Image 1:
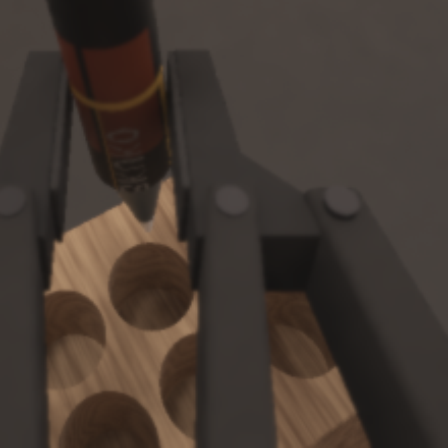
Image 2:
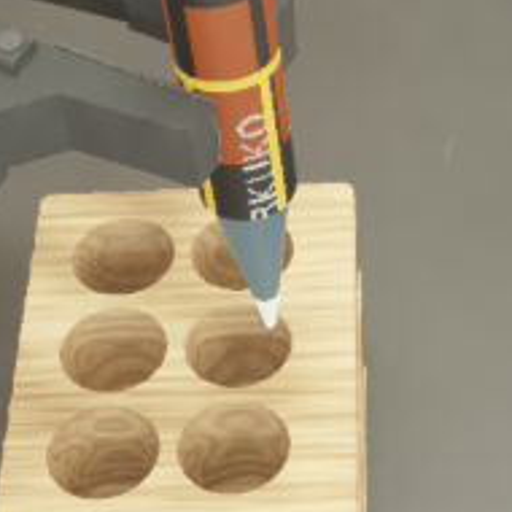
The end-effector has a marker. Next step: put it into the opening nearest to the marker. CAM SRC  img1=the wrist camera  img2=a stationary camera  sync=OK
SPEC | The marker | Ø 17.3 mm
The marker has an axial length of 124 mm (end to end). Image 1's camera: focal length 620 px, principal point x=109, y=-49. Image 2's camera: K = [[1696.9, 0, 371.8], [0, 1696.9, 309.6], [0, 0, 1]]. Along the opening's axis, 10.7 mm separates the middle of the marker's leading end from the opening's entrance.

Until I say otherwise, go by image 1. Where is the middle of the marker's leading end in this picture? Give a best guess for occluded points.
x=147, y=229
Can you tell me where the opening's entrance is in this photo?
x=151, y=284
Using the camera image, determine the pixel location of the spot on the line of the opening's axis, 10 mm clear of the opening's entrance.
x=149, y=264
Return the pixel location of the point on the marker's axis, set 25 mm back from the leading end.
x=137, y=176
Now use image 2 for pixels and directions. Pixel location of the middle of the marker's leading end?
x=270, y=323
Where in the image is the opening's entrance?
x=238, y=344
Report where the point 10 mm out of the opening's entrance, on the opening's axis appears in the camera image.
x=232, y=311
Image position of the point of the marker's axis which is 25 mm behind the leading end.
x=254, y=226
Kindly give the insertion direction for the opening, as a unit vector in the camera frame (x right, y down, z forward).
[0.04, 0.64, 0.77]
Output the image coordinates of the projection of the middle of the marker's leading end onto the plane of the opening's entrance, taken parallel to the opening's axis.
x=275, y=358
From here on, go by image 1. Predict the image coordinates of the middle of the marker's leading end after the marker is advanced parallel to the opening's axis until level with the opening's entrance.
x=149, y=251
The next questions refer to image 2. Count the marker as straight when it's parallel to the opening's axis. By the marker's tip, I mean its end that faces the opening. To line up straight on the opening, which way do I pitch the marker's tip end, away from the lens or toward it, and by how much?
Away from the lens, 5°
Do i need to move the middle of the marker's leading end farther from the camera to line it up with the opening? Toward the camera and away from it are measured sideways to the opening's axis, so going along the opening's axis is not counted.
Yes
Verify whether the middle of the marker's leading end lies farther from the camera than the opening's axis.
No
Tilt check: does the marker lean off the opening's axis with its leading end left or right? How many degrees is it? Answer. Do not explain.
1° right
